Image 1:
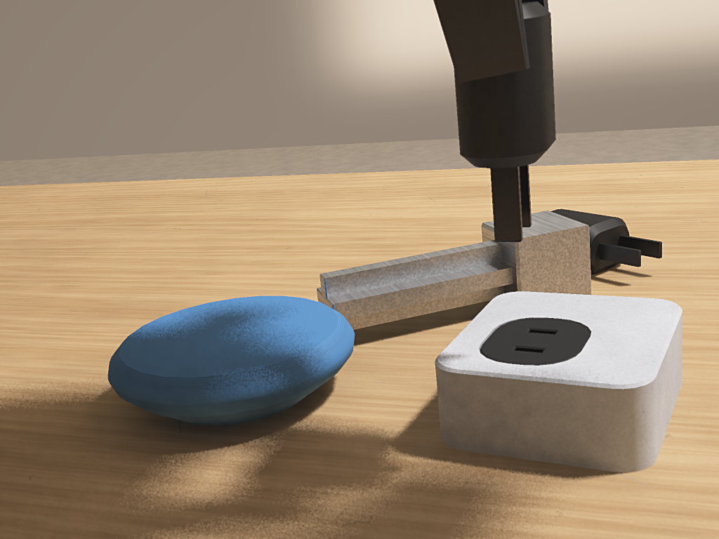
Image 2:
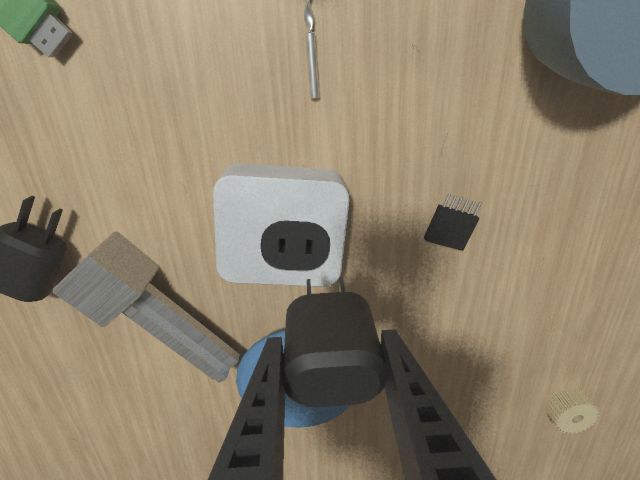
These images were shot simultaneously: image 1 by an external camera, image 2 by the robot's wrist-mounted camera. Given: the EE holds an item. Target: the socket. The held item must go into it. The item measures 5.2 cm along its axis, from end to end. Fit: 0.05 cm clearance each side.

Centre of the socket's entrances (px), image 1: [535, 339]
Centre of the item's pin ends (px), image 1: [513, 234]
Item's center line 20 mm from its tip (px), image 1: [509, 151]
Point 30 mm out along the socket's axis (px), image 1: [529, 228]
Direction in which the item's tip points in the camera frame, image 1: [0.10, 0.95, 0.29]
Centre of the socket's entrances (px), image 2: [295, 246]
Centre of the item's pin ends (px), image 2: [324, 284]
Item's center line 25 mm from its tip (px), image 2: [329, 323]
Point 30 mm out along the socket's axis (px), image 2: [294, 280]
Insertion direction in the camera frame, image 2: [-0.05, -0.43, 0.90]
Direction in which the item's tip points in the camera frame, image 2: [-0.05, -0.43, 0.90]
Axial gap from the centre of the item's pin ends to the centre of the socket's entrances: 32 mm
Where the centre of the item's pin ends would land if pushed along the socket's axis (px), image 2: [321, 248]
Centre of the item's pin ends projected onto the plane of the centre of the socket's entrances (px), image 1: [520, 357]
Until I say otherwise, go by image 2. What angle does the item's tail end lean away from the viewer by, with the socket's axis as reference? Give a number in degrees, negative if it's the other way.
0
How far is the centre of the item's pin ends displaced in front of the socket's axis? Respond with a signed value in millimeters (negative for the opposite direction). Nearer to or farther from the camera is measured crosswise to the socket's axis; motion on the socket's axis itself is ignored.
-1
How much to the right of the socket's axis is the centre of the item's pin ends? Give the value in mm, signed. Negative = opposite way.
12
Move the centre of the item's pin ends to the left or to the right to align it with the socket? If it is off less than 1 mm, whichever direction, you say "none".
Left
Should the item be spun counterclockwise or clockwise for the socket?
Clockwise
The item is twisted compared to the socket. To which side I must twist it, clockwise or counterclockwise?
Clockwise
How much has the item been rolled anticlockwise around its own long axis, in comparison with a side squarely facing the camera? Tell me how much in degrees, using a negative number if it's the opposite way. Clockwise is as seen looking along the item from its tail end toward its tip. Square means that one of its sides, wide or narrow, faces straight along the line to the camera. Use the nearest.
-3
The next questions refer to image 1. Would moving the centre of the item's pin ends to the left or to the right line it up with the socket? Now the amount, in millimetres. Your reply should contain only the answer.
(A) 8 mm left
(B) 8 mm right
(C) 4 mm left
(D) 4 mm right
D
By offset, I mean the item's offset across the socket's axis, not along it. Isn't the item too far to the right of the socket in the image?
No
